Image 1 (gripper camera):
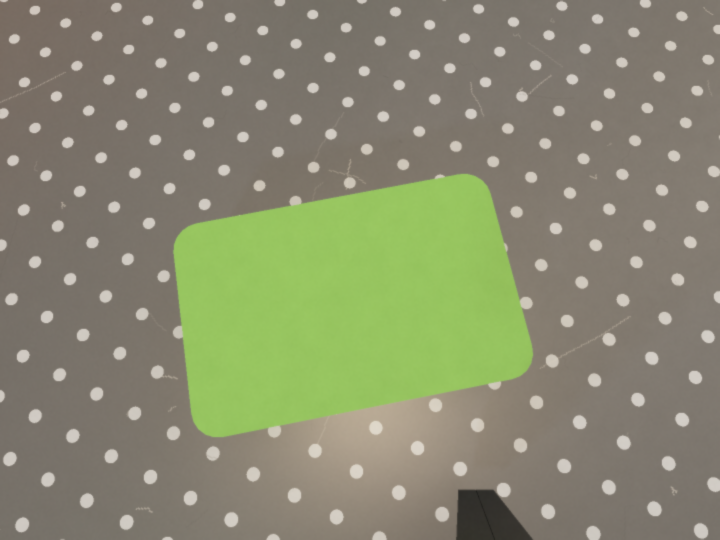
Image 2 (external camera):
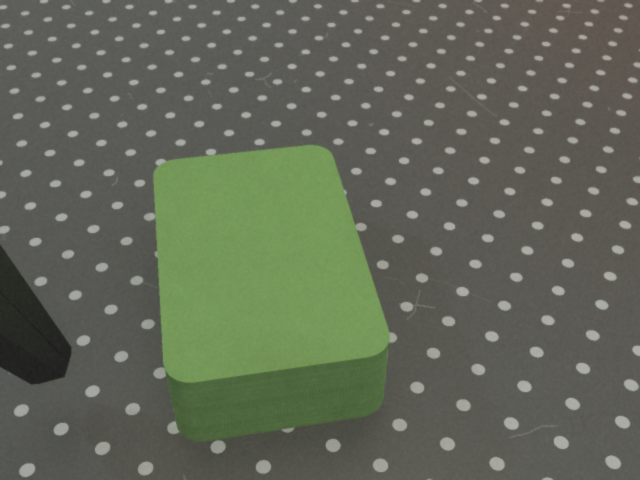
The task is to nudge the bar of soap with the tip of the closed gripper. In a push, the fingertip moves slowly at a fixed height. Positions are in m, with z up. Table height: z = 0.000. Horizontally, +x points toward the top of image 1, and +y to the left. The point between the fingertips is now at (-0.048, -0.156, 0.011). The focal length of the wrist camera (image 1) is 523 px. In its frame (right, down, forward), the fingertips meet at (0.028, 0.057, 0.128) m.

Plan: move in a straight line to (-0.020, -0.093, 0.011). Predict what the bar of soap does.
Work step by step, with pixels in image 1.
The push goes from (474, 503) to (226, 385).
In image 1, it goes mostly left.
The center of mass is at (349, 306).
The push's line passes below the center of mass.
Pushing left, below the center of mass, turns it clockwise.
Answer: It slides, and turns clockwise by about 15° (seen from above).
